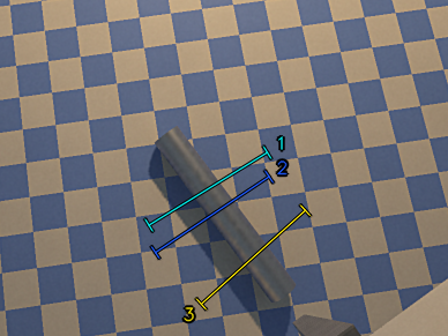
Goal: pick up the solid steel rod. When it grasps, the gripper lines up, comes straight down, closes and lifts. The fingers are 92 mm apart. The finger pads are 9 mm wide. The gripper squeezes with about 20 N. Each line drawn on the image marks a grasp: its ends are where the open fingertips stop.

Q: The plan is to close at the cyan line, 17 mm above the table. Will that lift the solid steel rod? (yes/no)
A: no
